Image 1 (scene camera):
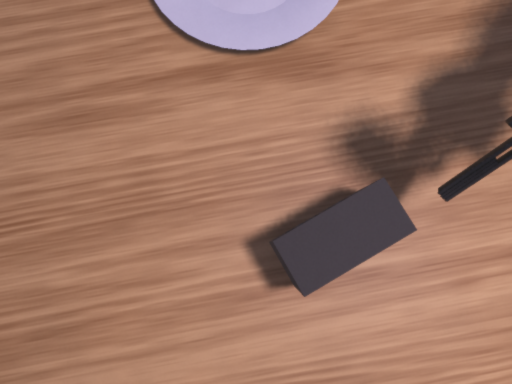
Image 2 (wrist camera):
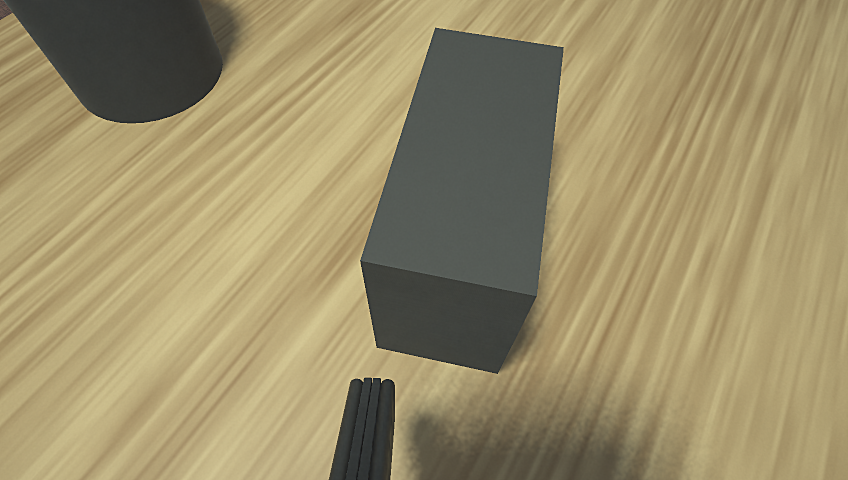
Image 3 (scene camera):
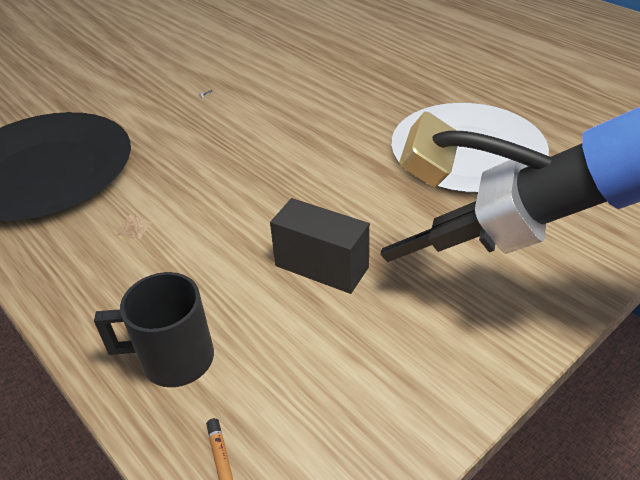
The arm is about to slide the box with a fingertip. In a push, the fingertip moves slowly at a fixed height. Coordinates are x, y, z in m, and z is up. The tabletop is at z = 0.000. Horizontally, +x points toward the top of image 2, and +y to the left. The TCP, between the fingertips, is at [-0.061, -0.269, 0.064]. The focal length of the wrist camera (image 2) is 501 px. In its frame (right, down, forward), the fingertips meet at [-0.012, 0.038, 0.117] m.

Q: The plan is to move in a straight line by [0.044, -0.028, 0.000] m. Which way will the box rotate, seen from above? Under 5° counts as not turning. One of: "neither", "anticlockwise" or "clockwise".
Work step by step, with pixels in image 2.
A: The push goes from [372, 401] to [483, 239].
In image 2, it goes mostly up.
The center of mass is at [466, 202]. Projected to the push's height, it's at [475, 147].
The push's line passes right of the center of mass.
Pushing up, right of the center of mass, turns it counterclockwise.
Answer: anticlockwise

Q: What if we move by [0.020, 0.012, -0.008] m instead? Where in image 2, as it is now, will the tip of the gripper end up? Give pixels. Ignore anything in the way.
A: [334, 329]

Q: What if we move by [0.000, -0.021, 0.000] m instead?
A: [462, 401]

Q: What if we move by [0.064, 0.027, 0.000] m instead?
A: [293, 180]

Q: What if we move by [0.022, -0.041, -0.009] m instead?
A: [529, 328]

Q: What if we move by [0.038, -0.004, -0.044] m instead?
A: [397, 320]

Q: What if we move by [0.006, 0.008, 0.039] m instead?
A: [315, 311]
